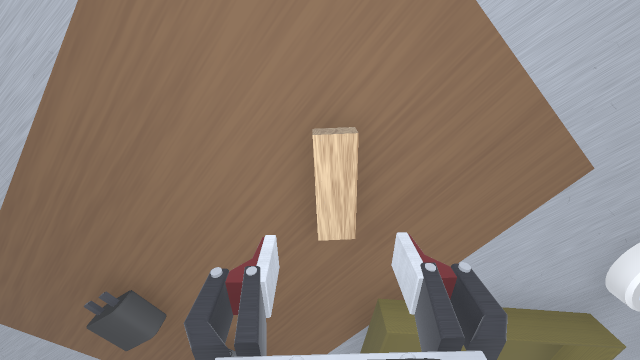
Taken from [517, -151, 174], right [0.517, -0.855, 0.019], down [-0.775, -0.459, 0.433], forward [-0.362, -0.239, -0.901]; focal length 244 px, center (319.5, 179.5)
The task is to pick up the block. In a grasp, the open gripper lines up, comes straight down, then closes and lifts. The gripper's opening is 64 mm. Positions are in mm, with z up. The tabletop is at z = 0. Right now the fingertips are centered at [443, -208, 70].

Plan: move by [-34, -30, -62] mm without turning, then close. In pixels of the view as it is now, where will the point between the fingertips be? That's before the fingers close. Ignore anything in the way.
[338, 241]

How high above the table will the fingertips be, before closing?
8 mm

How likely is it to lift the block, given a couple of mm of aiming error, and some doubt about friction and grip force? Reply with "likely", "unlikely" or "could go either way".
could go either way

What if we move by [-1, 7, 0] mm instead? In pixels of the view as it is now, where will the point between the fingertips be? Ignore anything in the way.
[324, 247]

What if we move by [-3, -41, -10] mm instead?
[386, 267]

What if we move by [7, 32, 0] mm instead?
[290, 217]

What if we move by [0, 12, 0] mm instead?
[317, 242]

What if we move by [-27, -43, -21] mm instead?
[364, 278]

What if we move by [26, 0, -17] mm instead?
[357, 200]
